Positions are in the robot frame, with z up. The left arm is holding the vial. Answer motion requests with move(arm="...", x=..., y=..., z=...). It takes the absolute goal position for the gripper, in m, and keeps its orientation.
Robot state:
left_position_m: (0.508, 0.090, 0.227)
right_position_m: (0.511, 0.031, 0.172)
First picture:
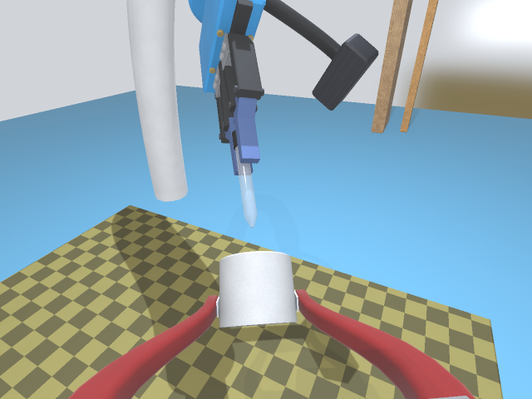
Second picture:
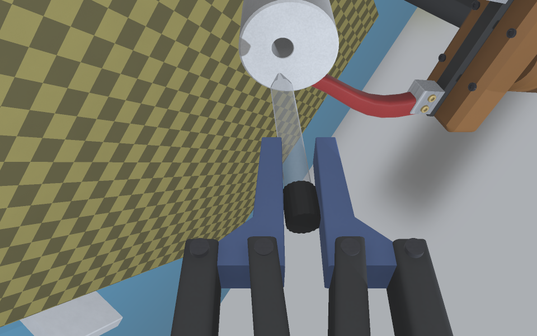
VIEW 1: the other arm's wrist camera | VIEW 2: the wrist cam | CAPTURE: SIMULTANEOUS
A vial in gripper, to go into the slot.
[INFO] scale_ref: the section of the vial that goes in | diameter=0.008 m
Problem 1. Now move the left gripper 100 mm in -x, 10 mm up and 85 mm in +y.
move(arm="left", x=0.408, y=0.175, z=0.237)
